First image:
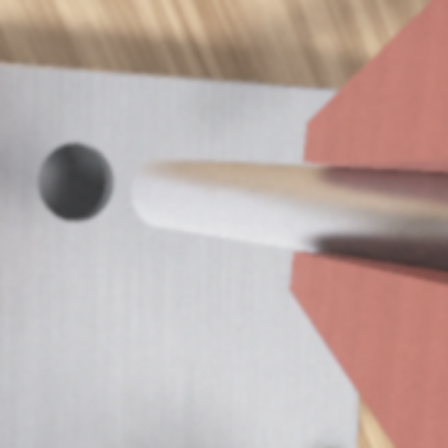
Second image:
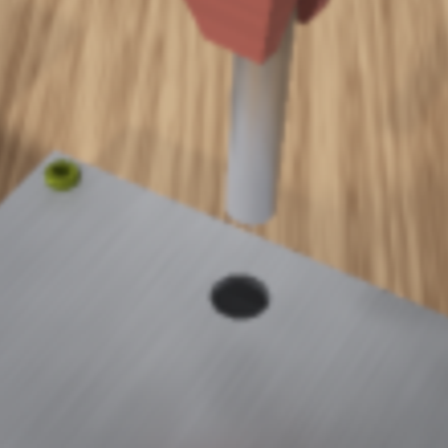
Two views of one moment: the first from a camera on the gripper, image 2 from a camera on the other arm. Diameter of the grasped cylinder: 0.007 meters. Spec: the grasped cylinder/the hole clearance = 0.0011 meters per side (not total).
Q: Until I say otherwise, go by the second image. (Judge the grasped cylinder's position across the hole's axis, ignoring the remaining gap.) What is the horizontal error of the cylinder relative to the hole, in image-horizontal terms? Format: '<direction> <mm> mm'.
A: right 1 mm
